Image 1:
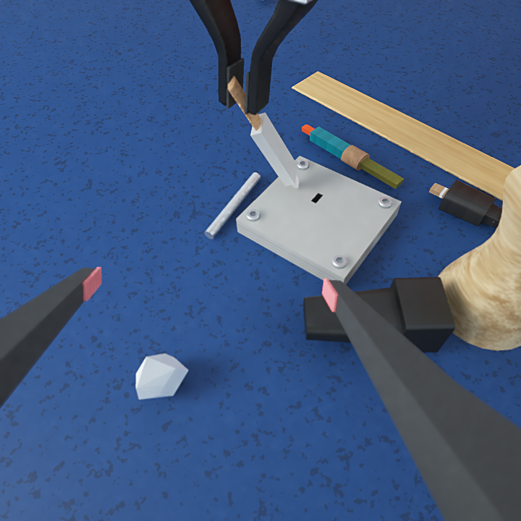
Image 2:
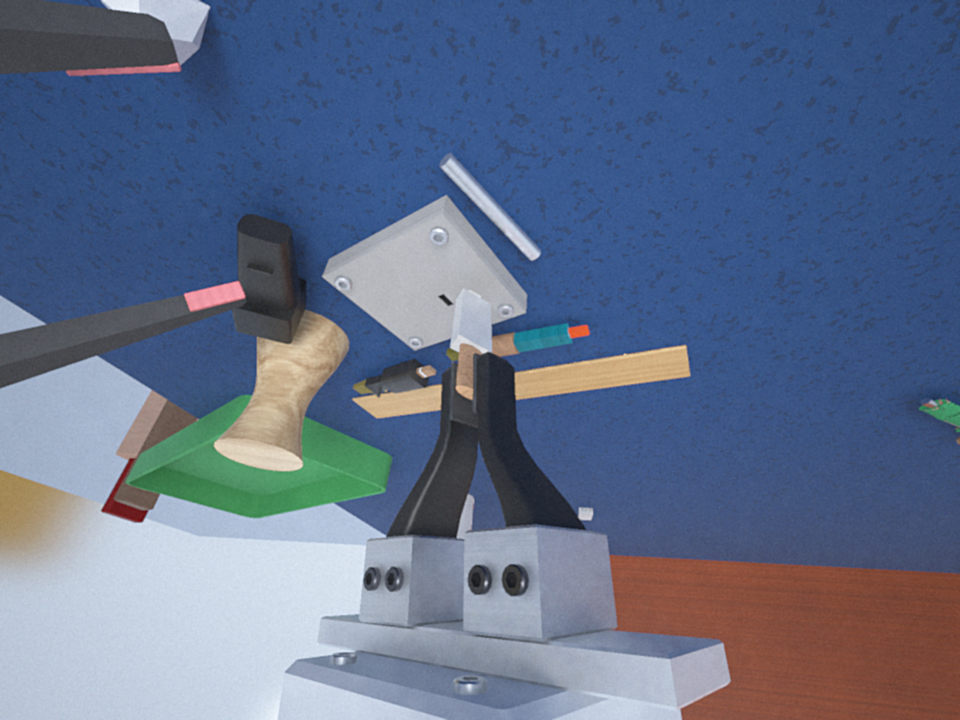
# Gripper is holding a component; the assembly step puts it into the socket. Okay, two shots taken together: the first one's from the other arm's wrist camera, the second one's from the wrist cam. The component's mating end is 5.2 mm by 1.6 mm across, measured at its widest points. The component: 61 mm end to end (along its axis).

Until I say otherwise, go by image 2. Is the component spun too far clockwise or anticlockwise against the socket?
anticlockwise
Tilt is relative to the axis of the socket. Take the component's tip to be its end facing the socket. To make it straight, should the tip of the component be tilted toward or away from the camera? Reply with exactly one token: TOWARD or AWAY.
TOWARD
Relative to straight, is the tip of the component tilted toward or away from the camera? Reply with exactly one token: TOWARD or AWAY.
AWAY
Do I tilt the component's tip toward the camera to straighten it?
Yes.
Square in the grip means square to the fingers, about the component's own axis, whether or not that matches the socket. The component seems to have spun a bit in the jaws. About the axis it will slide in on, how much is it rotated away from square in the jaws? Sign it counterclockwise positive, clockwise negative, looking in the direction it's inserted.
20°
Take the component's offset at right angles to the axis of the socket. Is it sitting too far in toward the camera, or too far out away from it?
Too far in toward the camera
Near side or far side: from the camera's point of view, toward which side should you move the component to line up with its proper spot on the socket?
Far side
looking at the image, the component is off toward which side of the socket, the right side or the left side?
the right side
